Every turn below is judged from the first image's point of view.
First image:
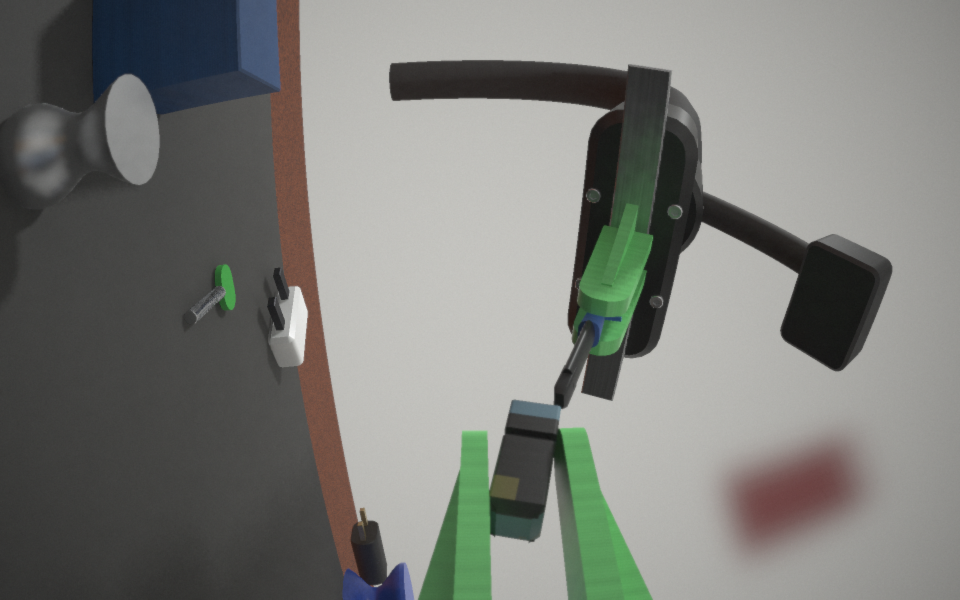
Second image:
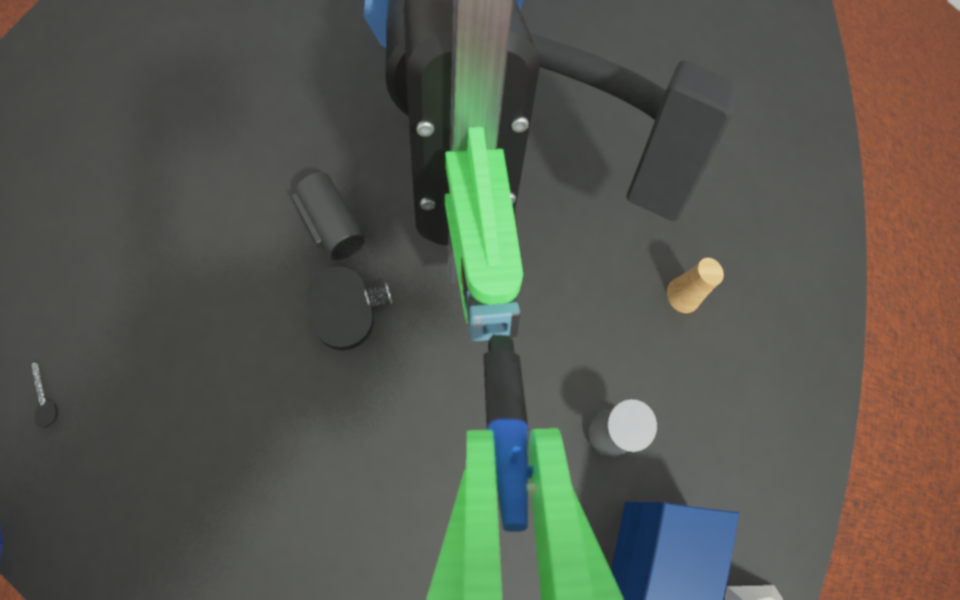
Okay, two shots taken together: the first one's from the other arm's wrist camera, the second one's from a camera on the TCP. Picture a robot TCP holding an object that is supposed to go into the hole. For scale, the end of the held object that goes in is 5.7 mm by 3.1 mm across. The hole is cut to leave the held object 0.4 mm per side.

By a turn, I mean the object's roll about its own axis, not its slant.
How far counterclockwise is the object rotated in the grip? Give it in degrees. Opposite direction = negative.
6

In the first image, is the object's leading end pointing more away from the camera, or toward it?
toward

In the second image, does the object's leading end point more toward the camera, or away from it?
away
